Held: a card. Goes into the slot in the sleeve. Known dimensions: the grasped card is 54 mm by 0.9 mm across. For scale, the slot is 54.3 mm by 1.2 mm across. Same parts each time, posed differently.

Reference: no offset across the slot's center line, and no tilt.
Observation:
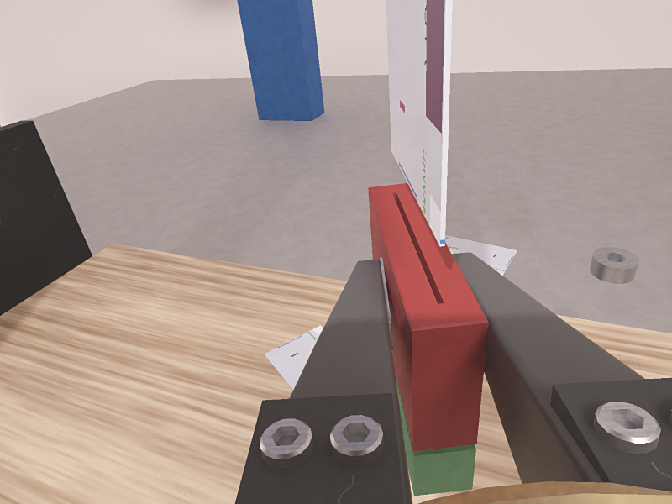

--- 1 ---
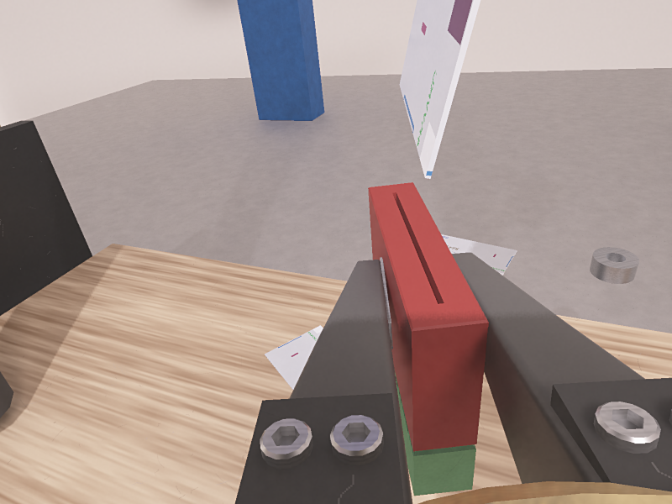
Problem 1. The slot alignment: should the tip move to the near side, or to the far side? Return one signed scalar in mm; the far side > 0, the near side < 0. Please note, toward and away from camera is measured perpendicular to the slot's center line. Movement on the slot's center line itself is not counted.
0.2
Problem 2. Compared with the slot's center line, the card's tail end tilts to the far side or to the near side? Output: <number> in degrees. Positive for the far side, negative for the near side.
-3
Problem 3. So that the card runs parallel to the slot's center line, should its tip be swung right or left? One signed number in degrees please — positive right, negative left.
14

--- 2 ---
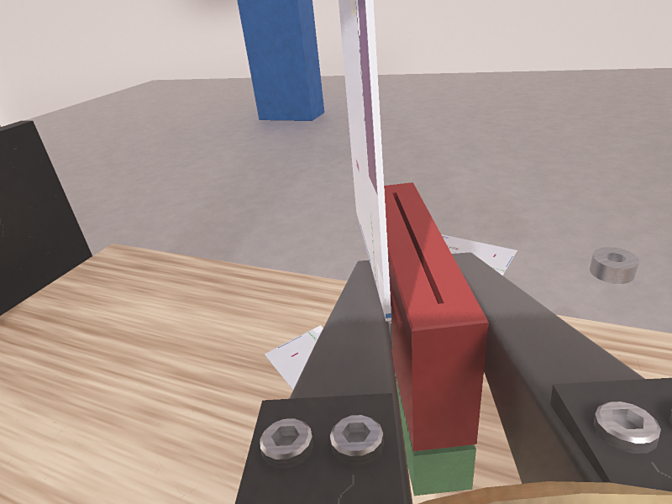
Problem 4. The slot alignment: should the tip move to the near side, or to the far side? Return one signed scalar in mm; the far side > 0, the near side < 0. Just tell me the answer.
16.2
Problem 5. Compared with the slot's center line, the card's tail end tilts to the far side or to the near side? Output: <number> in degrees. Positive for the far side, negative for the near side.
7
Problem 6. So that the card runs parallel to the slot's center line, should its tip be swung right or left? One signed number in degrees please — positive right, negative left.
-1

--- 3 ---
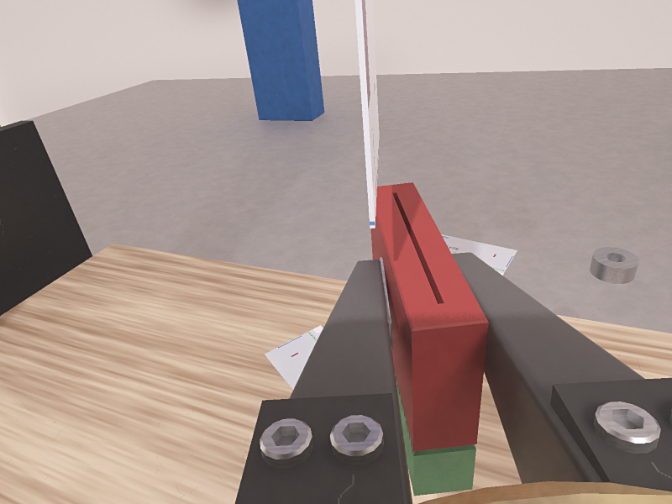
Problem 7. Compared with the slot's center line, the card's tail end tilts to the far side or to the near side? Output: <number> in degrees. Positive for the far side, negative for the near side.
0
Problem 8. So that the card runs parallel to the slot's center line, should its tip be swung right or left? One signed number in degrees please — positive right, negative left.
0

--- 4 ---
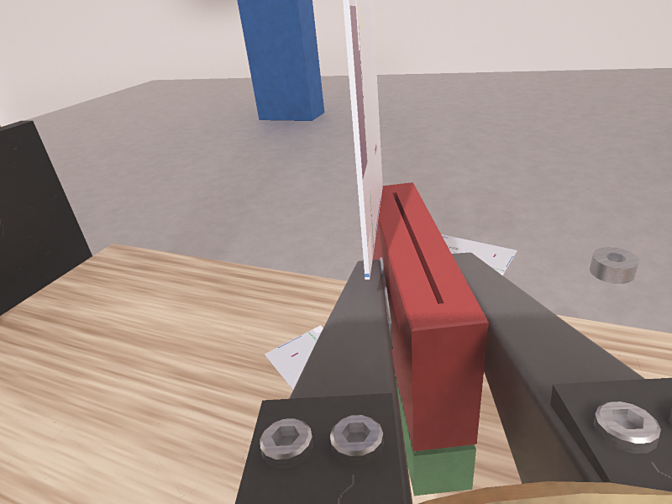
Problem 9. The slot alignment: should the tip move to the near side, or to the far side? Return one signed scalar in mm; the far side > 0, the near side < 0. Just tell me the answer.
-3.0
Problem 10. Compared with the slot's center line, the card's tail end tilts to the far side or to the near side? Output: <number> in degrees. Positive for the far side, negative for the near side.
4
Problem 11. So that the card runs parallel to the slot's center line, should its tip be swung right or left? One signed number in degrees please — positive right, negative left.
0

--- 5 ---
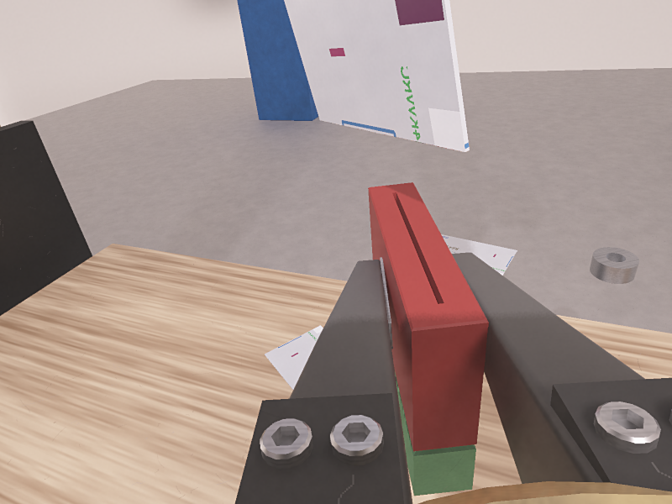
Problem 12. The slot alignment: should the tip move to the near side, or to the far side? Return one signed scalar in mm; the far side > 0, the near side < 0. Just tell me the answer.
1.3
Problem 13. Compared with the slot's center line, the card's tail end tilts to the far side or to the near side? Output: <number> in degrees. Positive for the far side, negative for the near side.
-1
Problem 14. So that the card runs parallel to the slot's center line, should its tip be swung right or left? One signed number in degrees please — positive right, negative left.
-10

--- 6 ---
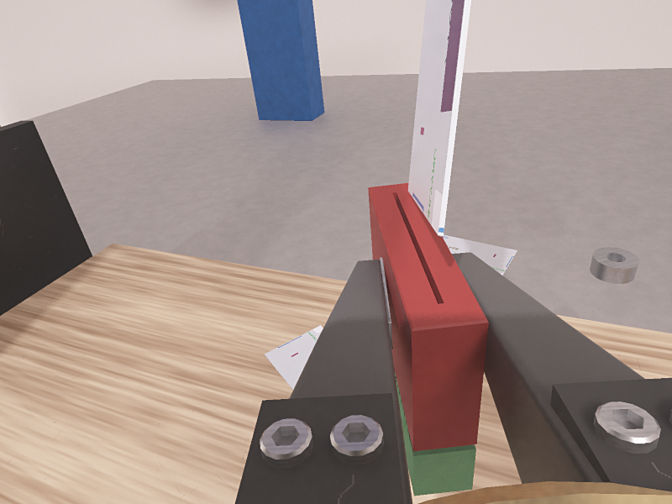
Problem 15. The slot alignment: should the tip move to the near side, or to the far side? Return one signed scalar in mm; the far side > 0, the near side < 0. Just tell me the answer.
3.3
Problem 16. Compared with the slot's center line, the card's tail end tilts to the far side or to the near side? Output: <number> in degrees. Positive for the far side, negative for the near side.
16
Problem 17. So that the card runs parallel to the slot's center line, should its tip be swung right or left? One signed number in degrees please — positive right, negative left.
6

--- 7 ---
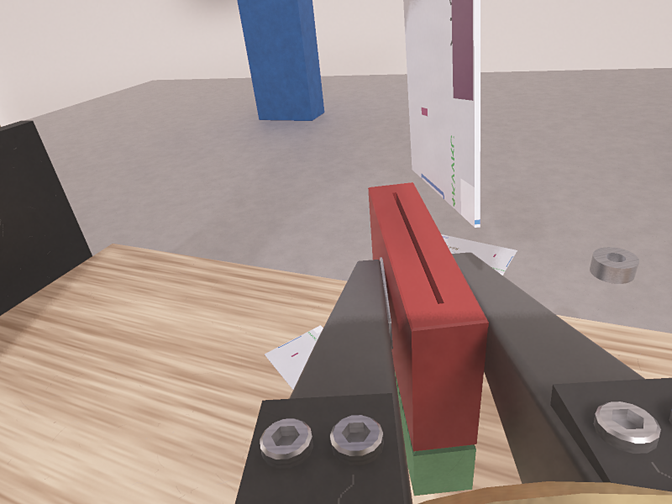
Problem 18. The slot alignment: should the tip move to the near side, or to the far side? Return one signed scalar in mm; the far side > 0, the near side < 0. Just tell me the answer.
2.5
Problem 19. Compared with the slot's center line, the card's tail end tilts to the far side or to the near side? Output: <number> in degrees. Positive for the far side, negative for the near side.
10
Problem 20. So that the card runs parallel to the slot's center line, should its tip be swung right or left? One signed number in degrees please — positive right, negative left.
-3
